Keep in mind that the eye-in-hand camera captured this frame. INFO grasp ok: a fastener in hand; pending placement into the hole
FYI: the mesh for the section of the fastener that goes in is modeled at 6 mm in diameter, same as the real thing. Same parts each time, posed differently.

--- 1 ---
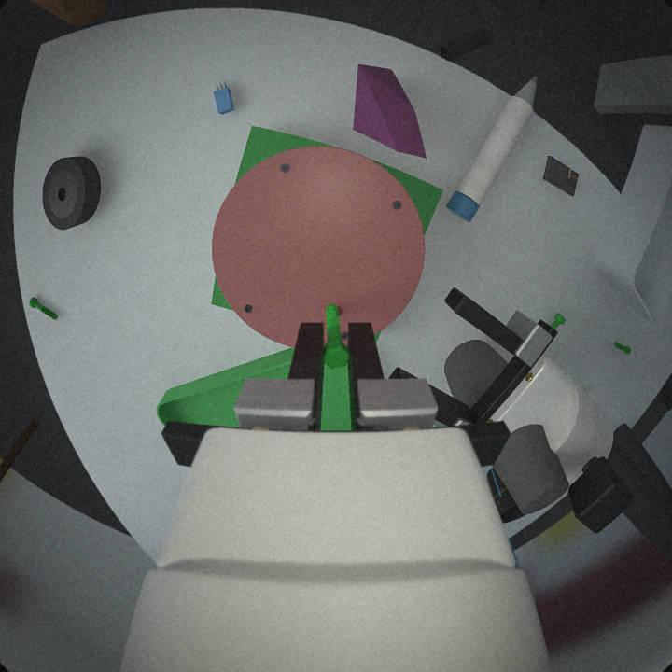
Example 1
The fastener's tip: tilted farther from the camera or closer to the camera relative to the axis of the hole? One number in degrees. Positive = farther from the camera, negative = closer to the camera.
-2
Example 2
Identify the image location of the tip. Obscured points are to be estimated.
x=331, y=308
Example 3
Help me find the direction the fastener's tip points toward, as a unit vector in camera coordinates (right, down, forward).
[-0.05, -0.53, 0.84]

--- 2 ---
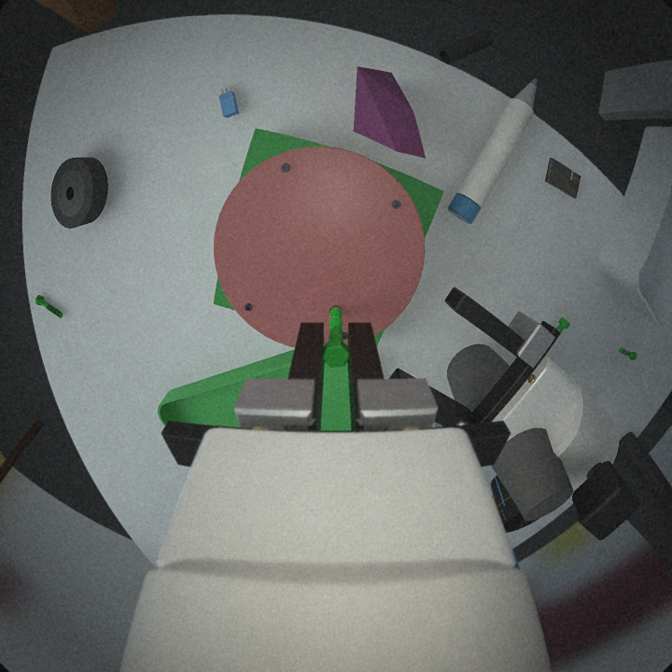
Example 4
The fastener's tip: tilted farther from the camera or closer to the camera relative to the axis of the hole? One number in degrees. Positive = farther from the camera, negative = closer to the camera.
0
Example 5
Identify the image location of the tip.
x=336, y=312
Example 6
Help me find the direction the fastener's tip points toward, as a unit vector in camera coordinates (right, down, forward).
[0.00, -0.48, 0.88]
